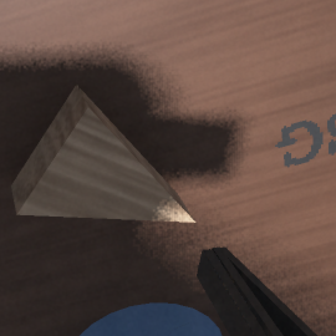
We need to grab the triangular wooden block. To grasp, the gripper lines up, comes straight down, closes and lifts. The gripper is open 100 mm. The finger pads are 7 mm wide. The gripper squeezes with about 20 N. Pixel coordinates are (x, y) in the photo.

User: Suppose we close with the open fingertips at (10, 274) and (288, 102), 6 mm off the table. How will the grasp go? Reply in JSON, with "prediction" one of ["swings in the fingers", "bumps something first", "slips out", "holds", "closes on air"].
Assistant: {"prediction": "holds"}
